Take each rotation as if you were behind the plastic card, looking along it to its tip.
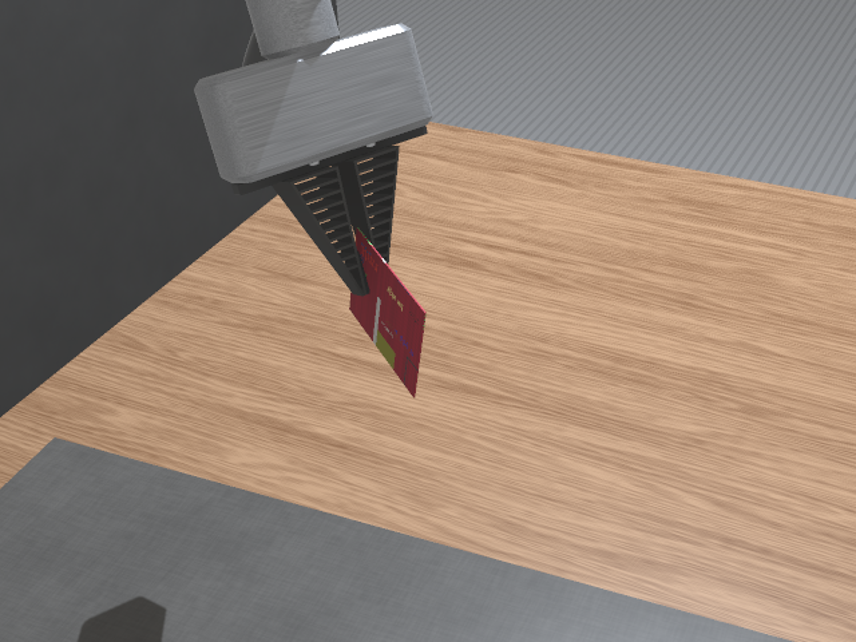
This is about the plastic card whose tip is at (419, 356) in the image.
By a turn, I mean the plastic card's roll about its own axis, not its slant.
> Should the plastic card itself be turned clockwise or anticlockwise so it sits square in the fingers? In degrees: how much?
Clockwise, 8°
